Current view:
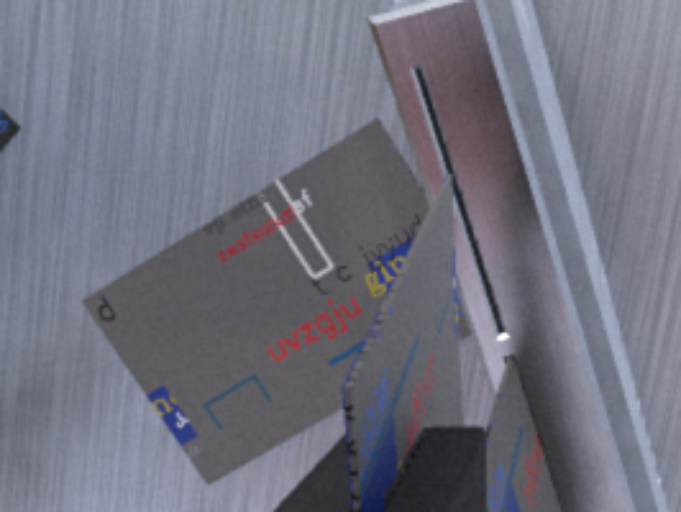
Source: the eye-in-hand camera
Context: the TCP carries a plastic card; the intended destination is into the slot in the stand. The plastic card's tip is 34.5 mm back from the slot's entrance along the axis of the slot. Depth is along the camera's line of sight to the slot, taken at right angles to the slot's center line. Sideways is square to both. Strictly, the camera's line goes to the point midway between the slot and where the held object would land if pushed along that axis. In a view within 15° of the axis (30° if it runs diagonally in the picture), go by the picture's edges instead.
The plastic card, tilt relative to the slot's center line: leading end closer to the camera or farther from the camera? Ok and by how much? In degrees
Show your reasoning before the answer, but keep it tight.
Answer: If it were straight, the plastic card would be seen about 23° from end-on
It's seen about 22° from end-on
Its rear end leans 23 - 22 = 1° closer to the camera, so its leading end points farther from the camera
So: Farther, 1°

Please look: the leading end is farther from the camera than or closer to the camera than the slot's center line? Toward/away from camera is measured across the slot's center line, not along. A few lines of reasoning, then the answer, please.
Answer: Leading end at (456, 332), slot at (461, 207)
Gap along the axis ≈ 34.5 mm
Pushed straight in, it lands at (483, 268)
Its miss has a component of 44.7 px farther from the camera
Scale that way ≈ 4.92 px/mm
Offset = 44.7 / 4.92 = 9.1 mm
So: Farther

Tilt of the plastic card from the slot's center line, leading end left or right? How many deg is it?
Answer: Left, 2°

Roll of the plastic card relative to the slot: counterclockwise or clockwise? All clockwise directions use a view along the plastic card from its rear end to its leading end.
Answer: Clockwise
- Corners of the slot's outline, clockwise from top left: (415, 75), (421, 74), (503, 330), (497, 331)
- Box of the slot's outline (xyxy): [415, 74, 503, 331]
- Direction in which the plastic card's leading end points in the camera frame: [-0.03, -0.32, 0.95]
